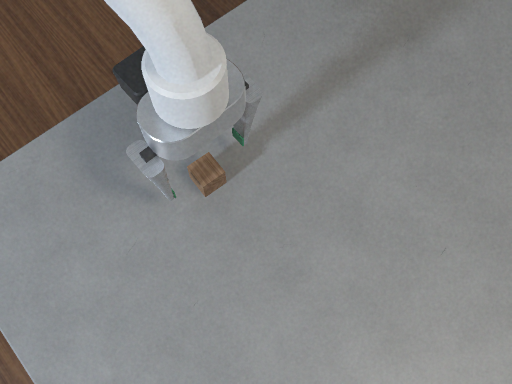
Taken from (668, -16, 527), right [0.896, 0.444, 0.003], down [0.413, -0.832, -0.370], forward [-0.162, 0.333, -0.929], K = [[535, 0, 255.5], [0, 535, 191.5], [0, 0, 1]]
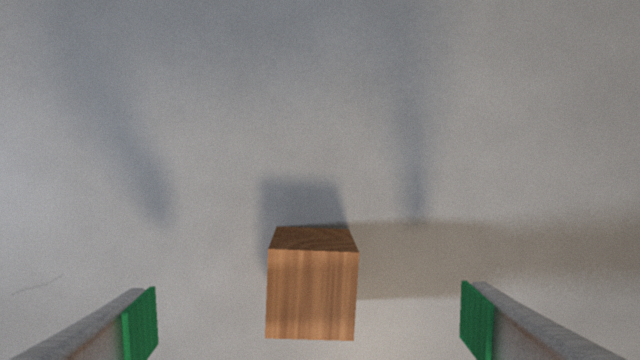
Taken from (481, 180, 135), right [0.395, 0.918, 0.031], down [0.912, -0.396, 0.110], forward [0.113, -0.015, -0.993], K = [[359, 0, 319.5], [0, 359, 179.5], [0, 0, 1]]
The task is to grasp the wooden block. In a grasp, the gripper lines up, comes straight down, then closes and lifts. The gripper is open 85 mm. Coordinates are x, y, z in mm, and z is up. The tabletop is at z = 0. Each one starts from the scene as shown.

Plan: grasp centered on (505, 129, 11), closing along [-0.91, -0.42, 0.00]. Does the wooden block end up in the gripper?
No.

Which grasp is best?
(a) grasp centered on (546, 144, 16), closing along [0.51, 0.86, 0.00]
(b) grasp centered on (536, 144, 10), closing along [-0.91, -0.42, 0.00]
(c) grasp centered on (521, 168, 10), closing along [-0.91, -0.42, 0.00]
(c)

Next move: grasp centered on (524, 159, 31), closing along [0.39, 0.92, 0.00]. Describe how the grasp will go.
The fingers miss it, and close on air.

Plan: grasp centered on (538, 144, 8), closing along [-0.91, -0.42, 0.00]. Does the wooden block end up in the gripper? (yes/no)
no

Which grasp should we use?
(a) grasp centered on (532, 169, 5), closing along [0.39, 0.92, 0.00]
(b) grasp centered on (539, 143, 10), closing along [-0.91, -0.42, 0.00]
(a)
